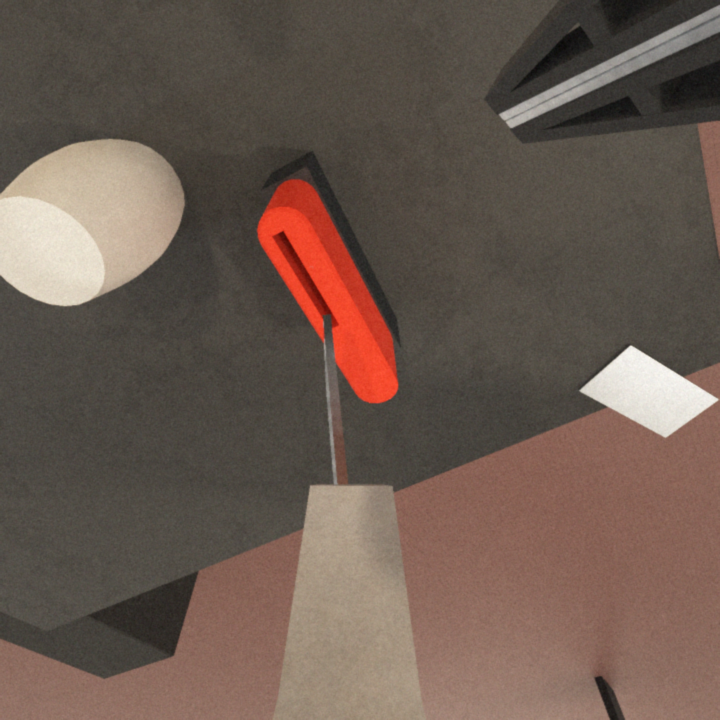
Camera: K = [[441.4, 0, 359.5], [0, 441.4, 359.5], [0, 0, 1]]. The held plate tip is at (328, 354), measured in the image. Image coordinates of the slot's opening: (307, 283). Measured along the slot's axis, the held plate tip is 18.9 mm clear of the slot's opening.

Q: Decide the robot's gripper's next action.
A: Swing the held plate's back end 9 deg to the left and 14 deg nearer to the camera, pivoting on its leading end. Roll it 27 deg anticlockwise, as seen from its back end. Shift the held plate 9.8 mm to the left and 14.7 mm nearer to the camera. Then guide it straight in.
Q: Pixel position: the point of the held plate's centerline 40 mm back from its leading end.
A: (338, 467)
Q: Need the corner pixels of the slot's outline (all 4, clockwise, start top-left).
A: (271, 236), (283, 230), (339, 325), (329, 329)
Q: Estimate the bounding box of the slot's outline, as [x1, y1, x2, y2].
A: [271, 230, 339, 329]
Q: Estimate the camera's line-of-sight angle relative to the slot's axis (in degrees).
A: 27 deg
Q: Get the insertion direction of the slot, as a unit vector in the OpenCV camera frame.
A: [-0.01, -0.59, 0.81]
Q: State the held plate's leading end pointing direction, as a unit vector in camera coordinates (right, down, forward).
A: [-0.11, -0.78, 0.62]
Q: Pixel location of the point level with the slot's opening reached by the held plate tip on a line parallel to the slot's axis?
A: (330, 324)
